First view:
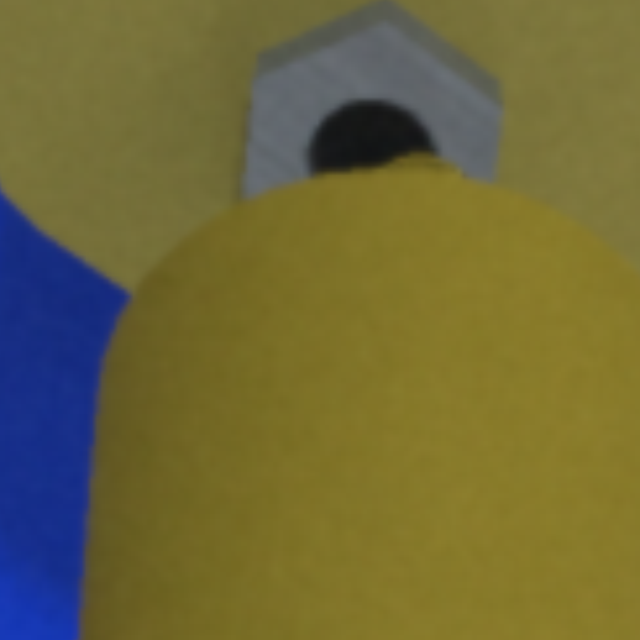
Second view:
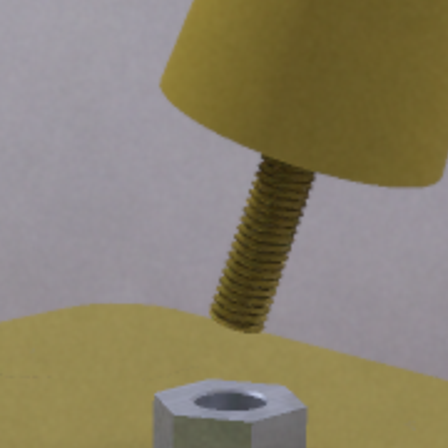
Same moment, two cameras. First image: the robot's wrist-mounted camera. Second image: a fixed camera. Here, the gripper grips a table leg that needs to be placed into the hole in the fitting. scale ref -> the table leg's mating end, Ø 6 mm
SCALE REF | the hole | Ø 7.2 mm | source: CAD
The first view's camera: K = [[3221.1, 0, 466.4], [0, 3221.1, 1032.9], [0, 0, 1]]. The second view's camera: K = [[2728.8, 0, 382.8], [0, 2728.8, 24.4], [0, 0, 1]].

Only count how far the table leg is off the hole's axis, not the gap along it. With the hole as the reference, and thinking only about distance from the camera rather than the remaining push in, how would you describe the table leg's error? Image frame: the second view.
Further from the camera than the target

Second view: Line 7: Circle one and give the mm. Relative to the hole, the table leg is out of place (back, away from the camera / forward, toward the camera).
Back, away from the camera, 3 mm

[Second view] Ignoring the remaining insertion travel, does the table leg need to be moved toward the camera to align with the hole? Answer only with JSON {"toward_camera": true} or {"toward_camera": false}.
{"toward_camera": true}

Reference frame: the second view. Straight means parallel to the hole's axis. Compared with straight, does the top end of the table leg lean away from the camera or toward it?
toward

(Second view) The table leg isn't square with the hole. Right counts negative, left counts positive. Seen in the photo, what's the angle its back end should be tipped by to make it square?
16°

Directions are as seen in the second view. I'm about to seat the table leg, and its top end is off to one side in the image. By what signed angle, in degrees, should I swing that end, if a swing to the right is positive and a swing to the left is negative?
-16°
